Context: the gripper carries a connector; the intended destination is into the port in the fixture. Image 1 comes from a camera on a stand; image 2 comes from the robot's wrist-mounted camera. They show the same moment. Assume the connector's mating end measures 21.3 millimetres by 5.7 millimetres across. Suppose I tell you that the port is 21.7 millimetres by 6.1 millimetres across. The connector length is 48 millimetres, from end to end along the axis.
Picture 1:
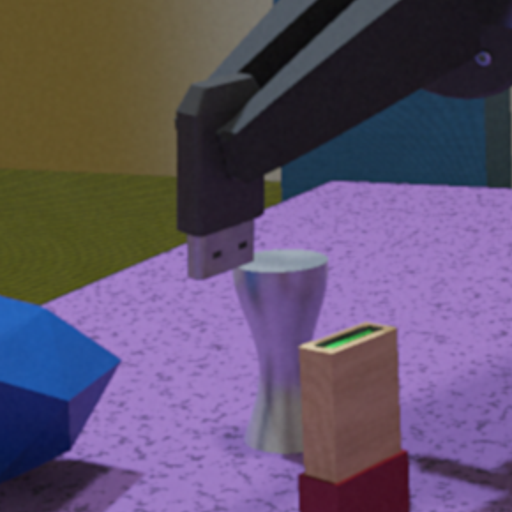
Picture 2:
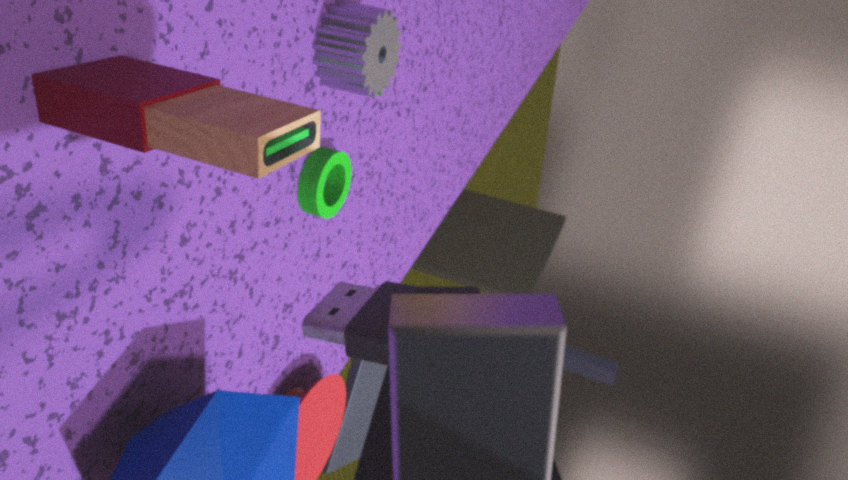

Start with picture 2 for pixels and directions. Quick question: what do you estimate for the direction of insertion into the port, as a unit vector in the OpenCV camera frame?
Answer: [-0.92, -0.27, 0.29]
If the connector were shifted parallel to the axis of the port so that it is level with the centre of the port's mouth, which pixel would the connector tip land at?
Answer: (286, 295)
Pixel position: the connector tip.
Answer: (322, 308)
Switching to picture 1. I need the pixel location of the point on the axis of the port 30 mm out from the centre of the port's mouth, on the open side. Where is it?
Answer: (344, 209)
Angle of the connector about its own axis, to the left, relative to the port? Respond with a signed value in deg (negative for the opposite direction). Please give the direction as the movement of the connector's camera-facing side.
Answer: 0.0
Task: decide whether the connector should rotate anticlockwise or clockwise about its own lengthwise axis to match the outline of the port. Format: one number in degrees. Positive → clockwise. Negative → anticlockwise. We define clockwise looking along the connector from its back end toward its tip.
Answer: 0.0
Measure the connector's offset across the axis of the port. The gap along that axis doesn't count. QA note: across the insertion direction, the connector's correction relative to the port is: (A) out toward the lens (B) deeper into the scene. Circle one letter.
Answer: A
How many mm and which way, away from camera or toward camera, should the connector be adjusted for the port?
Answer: 28 mm toward the camera.
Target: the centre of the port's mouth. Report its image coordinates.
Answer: (349, 336)
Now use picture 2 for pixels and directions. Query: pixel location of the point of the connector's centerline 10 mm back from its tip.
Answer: (359, 315)
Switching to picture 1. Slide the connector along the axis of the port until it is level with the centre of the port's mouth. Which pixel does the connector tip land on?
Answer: (223, 310)
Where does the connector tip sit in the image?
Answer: (221, 268)
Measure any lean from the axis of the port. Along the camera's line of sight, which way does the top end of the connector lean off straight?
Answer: Toward the camera
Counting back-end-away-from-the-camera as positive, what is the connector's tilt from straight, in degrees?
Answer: -6.8 degrees
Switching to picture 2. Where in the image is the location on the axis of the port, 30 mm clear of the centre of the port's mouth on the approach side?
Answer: (410, 174)
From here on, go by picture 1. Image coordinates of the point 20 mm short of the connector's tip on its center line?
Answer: (221, 192)
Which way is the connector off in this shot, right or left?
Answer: It's off to the left.
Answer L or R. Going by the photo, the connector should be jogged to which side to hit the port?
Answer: R
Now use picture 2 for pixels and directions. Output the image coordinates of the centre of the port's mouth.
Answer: (291, 142)
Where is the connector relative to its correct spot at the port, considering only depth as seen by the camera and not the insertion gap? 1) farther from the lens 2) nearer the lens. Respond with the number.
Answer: 1
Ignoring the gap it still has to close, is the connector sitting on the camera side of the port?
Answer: No
